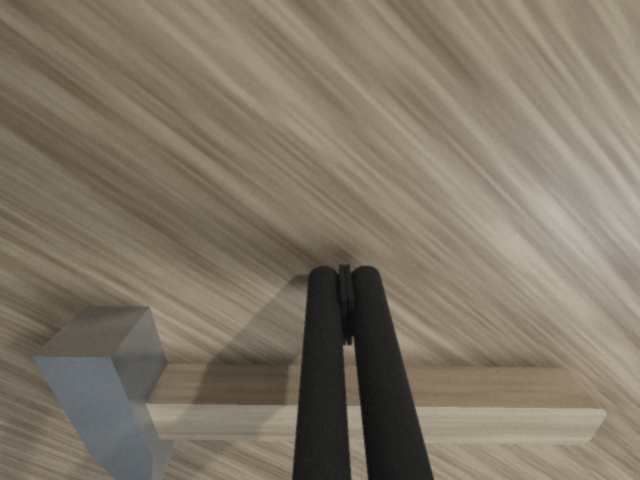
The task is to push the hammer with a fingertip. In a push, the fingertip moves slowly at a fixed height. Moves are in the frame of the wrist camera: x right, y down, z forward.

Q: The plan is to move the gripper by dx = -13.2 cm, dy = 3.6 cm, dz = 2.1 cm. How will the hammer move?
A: It slides, and turns counterclockwise by about 70° (seen from above).

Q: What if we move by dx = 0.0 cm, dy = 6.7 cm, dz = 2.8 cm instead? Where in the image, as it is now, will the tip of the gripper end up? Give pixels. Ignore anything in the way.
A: [338, 438]
